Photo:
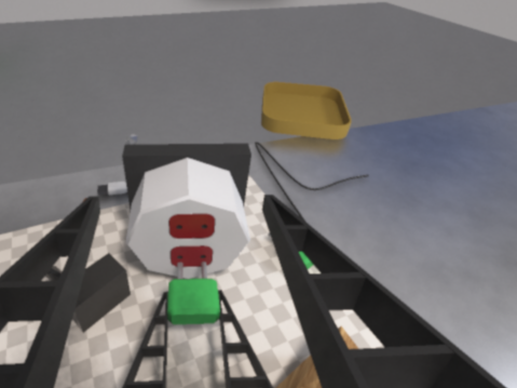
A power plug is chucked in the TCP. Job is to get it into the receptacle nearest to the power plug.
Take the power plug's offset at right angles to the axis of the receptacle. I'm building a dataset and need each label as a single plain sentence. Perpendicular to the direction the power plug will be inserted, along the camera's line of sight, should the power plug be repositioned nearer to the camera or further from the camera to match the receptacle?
It should be repositioned nearer to the camera.
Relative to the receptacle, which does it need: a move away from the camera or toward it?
toward
